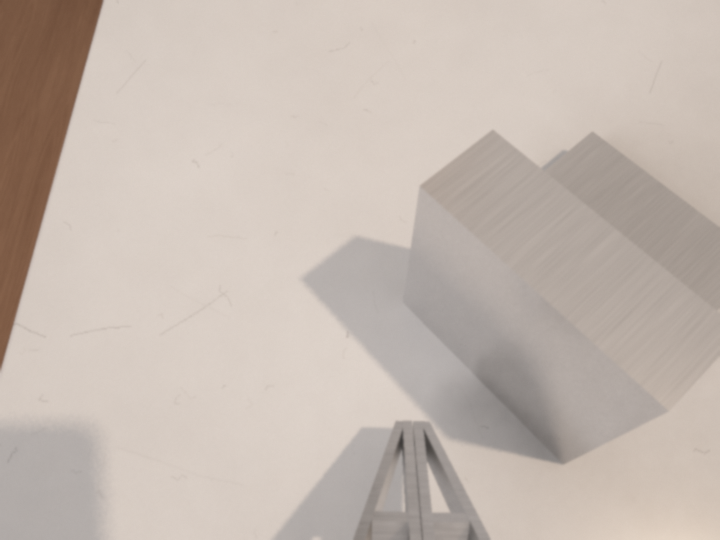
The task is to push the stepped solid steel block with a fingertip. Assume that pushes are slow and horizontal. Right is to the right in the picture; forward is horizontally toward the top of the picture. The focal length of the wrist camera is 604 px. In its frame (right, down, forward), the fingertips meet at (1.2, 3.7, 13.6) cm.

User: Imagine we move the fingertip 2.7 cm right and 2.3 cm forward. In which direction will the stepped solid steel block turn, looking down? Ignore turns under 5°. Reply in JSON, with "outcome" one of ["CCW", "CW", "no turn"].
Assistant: {"outcome": "no turn"}

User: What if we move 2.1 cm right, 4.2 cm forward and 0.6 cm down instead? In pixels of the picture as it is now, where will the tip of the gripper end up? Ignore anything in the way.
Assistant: (485, 274)

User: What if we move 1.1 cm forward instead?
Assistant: (410, 382)
